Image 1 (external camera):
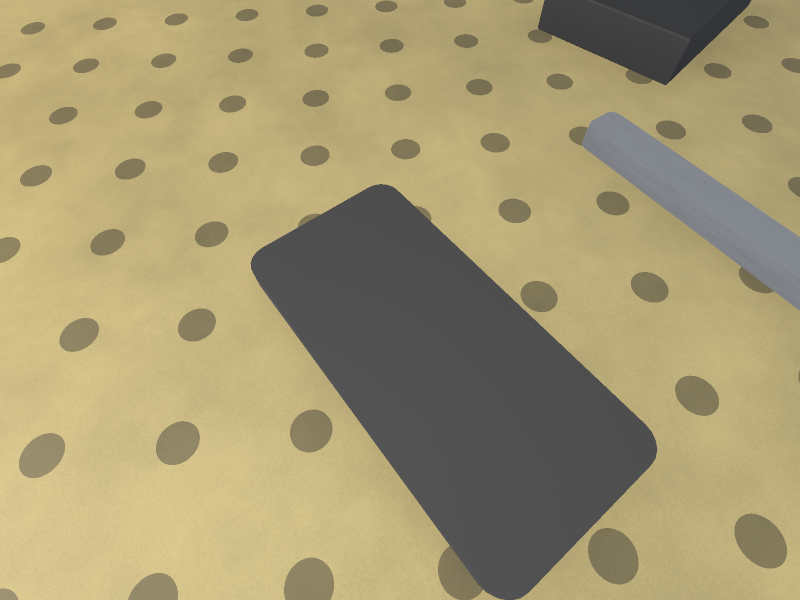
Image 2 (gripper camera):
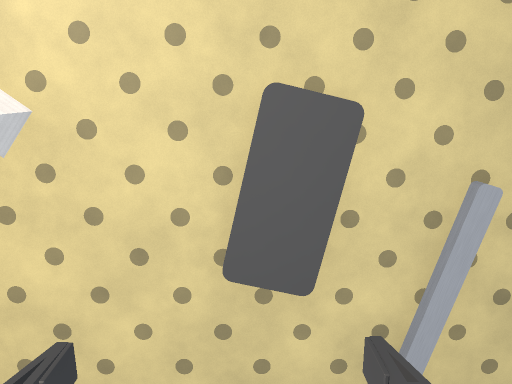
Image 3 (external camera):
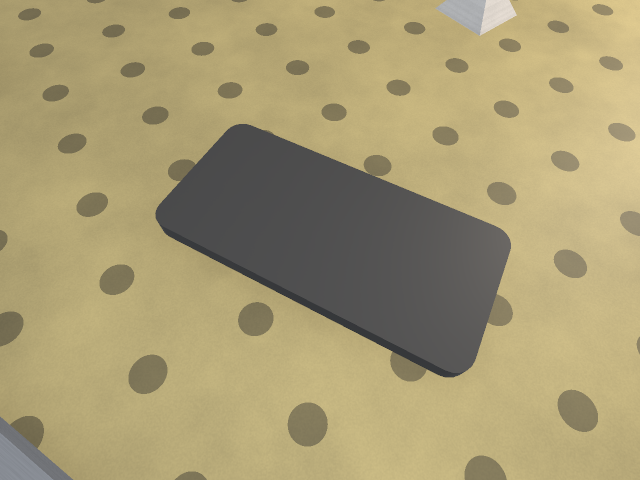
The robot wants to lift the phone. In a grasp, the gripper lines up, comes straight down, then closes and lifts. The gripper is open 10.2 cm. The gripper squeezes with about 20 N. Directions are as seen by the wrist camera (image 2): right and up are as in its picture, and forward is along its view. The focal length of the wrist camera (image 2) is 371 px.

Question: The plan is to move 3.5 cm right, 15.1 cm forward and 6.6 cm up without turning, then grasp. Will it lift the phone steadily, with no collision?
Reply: Yes

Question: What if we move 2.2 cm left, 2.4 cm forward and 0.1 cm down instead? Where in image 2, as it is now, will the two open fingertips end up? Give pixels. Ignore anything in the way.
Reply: [51, 335] and [295, 330]

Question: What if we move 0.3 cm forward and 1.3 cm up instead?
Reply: [80, 319] and [360, 314]
